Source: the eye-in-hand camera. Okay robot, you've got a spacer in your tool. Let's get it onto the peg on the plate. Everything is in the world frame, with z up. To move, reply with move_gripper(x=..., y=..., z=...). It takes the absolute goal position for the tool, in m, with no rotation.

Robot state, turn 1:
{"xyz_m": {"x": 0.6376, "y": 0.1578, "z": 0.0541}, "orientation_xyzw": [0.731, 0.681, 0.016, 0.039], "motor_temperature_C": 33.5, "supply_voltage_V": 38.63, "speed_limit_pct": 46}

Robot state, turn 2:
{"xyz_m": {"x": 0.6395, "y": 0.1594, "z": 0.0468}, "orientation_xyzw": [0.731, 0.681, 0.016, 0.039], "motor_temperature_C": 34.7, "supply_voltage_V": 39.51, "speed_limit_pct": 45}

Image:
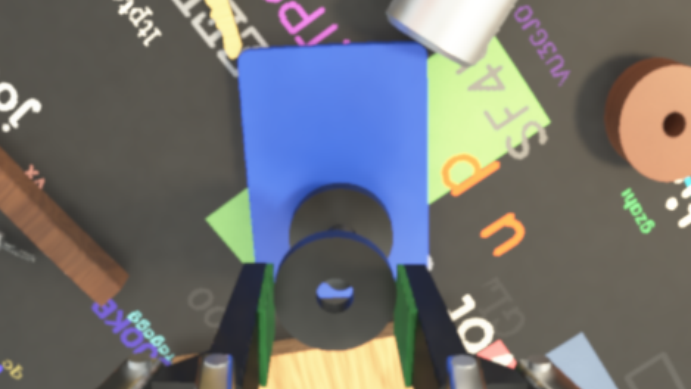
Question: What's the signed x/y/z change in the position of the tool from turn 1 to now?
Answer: {"x": 0.0019, "y": 0.0016, "z": -0.0073}

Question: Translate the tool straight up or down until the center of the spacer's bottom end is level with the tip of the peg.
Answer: move_gripper(x=0.6395, y=0.1594, z=0.0431)

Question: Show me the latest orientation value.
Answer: [0.731, 0.681, 0.016, 0.039]

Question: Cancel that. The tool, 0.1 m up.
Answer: move_gripper(x=0.6395, y=0.1594, z=0.1468)
